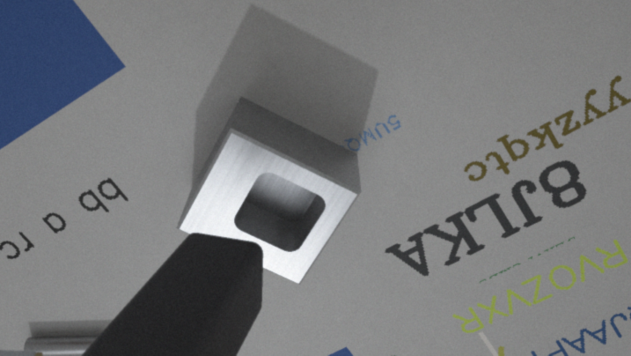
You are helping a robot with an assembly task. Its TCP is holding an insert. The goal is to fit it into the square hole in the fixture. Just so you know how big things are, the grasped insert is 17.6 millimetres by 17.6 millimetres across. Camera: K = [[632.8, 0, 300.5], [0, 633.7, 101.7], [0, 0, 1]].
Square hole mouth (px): [279, 213]
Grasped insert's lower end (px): [224, 273]
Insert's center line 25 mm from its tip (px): [175, 343]
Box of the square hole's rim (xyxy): [229, 168, 330, 255]
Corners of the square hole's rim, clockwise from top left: [262, 168], [330, 200], [295, 255], [229, 225]
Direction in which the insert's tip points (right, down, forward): [0.24, -0.25, 0.94]
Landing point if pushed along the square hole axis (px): [240, 201]

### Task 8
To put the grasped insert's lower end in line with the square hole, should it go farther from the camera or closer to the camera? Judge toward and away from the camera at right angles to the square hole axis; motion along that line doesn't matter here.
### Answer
Farther

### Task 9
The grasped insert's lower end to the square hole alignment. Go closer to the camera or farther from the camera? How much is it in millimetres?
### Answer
Farther, 1.6 mm

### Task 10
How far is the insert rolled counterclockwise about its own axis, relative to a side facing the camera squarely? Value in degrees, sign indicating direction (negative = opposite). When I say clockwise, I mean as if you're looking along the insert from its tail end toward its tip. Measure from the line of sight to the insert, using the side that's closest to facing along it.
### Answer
30

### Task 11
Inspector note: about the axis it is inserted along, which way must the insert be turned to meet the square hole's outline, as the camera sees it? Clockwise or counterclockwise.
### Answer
clockwise

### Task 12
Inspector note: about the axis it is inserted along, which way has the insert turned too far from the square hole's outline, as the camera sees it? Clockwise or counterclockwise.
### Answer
counterclockwise

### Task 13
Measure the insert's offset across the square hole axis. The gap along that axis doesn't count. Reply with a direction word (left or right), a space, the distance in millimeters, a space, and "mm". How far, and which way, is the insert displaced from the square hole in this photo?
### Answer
left 10.5 mm

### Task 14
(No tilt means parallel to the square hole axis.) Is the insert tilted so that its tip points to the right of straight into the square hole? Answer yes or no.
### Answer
yes

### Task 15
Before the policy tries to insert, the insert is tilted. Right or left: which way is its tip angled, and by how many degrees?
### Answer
Right, 13 degrees
